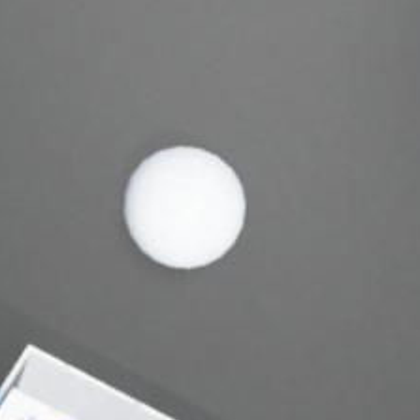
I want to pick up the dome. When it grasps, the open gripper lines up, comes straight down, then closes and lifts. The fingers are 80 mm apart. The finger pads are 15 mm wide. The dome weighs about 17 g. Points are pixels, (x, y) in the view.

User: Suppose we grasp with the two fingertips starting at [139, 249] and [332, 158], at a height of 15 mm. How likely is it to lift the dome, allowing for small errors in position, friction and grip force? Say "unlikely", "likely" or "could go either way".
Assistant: could go either way
